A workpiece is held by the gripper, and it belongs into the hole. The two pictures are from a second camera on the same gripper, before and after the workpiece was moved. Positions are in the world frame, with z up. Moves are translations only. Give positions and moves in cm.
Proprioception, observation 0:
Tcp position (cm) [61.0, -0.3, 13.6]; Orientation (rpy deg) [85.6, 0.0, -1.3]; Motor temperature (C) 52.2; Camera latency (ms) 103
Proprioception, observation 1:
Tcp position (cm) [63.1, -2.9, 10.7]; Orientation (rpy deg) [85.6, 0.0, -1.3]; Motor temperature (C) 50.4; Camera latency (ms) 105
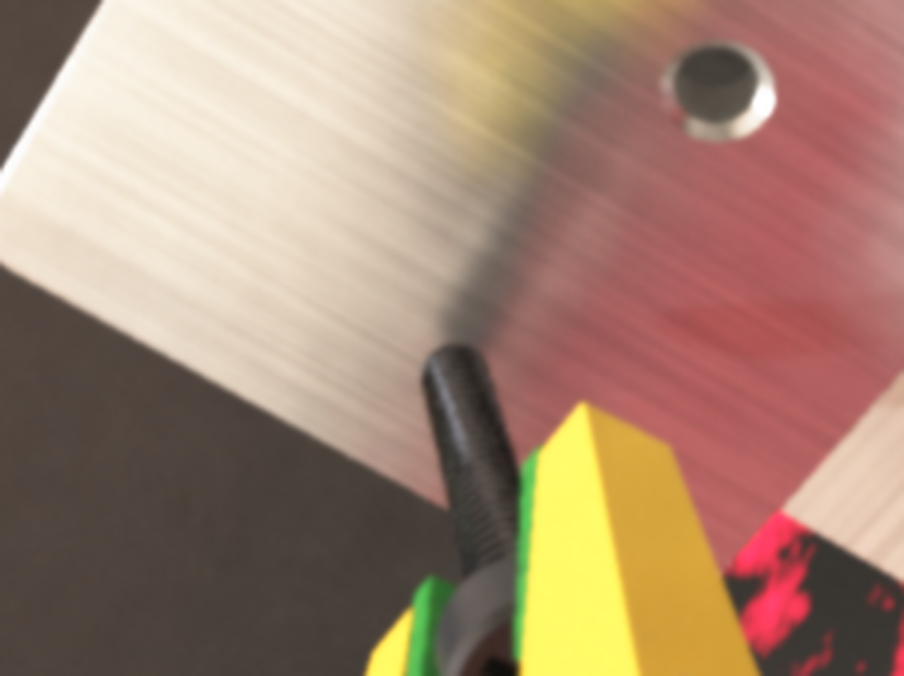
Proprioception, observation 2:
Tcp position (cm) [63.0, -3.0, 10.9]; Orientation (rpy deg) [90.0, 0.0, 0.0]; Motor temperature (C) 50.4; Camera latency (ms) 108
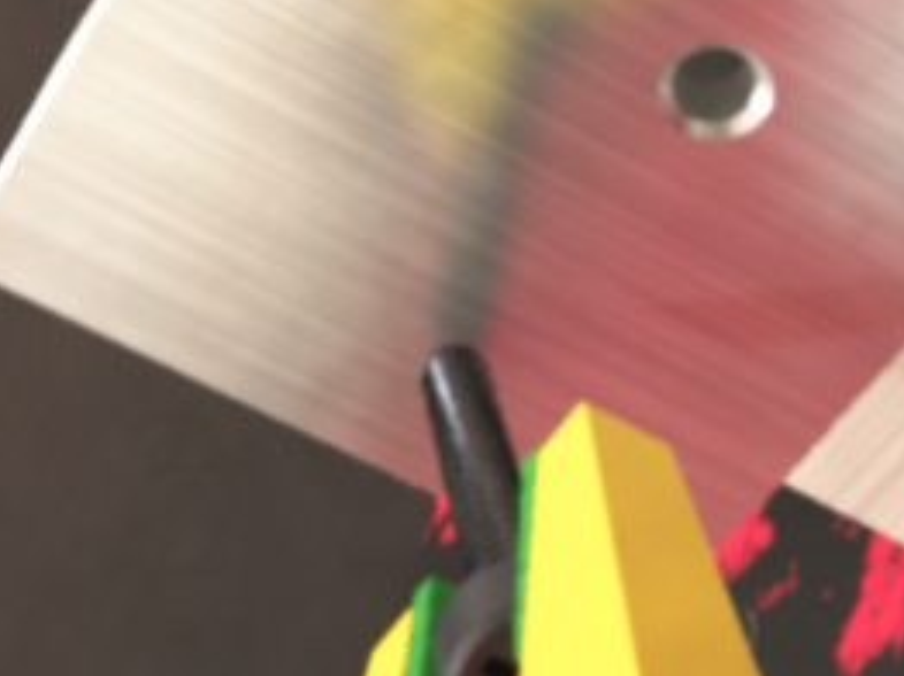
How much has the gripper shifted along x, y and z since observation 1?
[-0.1, -0.1, 0.2]
